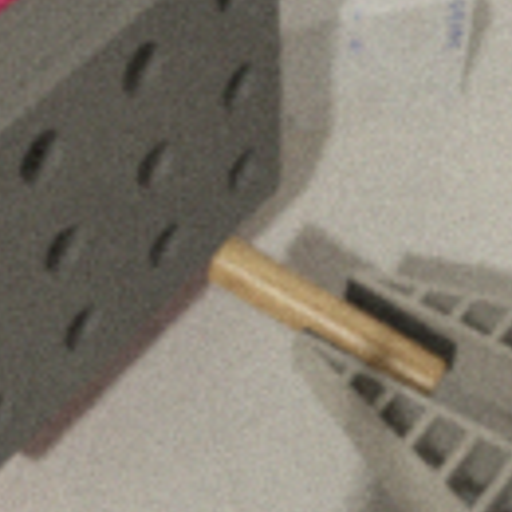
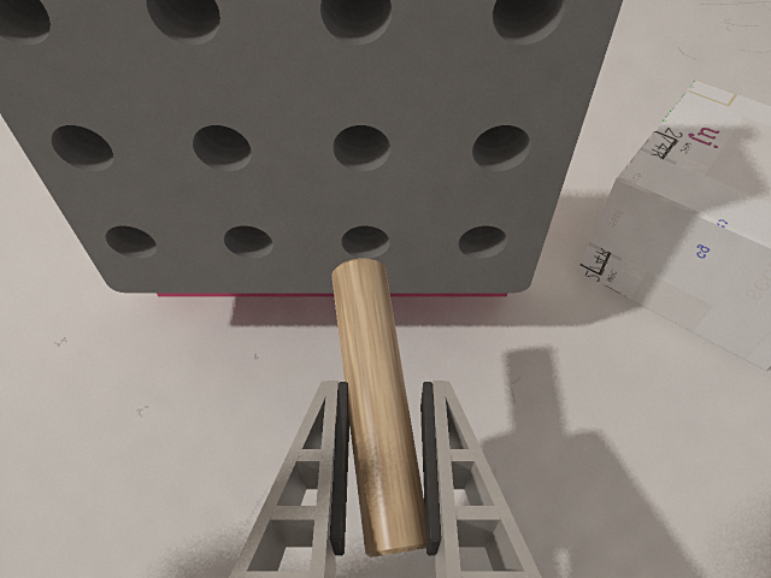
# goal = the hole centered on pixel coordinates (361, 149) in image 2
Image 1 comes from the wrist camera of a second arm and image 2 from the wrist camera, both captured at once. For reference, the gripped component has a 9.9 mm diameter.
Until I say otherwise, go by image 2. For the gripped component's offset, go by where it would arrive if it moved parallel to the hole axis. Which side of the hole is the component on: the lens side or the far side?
the far side

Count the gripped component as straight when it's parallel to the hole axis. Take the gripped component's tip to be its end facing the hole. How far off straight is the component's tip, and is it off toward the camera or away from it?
12°, toward the camera

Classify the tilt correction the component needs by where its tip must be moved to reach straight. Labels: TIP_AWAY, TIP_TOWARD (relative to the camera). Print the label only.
TIP_AWAY

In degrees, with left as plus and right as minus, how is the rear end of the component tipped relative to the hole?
-9°

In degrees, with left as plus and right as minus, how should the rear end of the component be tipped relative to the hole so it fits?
+9°
